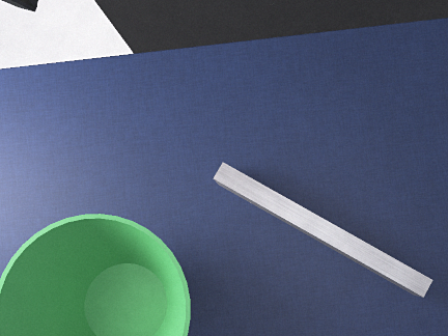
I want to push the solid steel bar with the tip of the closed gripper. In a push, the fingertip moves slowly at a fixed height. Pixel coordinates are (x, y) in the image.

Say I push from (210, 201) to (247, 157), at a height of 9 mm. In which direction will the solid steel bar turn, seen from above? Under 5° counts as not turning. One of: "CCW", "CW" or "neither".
CW
